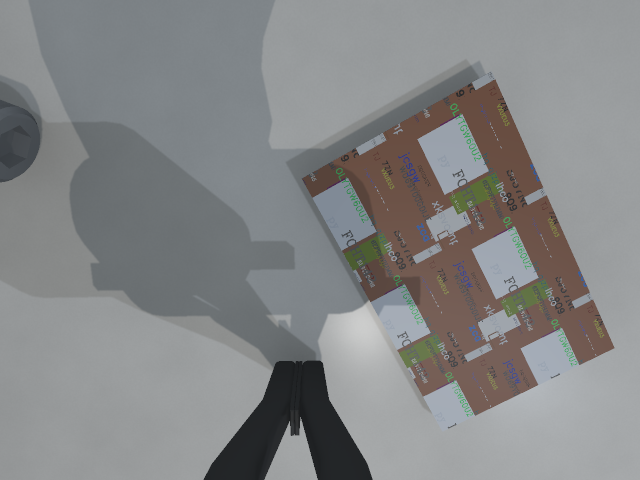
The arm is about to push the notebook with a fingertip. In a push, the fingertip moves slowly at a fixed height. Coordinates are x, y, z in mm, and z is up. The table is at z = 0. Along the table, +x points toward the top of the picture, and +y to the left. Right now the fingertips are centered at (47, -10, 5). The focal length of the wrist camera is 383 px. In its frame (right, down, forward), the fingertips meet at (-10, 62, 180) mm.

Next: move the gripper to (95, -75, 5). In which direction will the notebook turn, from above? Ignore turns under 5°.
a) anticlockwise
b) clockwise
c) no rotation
c

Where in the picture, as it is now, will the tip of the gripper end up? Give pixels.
(442, 272)

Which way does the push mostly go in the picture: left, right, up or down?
right

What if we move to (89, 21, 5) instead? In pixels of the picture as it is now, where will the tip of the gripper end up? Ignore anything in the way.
(229, 286)
